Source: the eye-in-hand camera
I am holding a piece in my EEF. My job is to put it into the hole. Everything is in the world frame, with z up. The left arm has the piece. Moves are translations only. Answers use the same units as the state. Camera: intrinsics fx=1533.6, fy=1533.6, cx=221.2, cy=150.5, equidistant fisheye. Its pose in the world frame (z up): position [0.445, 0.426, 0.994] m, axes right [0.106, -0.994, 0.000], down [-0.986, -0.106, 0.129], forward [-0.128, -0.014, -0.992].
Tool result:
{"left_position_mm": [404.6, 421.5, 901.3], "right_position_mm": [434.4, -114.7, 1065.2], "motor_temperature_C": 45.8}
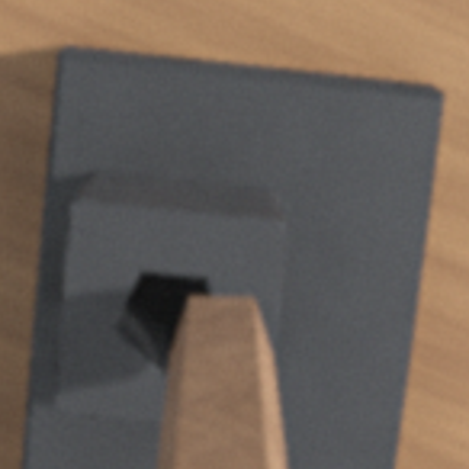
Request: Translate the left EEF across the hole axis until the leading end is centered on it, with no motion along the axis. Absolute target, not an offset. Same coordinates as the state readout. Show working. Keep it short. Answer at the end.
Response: Now at [404.6, 421.5, 901.3]
Move by [-1.4, 6.1, 0.0]
x: 404.6 - 1.4 = 403.2
y: 421.5 + 6.1 = 427.6
z: 901.3 + 0.0 = 901.3
Answer: [403.2, 427.6, 901.3]
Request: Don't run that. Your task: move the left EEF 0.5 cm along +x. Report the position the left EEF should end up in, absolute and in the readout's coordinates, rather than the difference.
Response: [409.6, 421.5, 901.3]
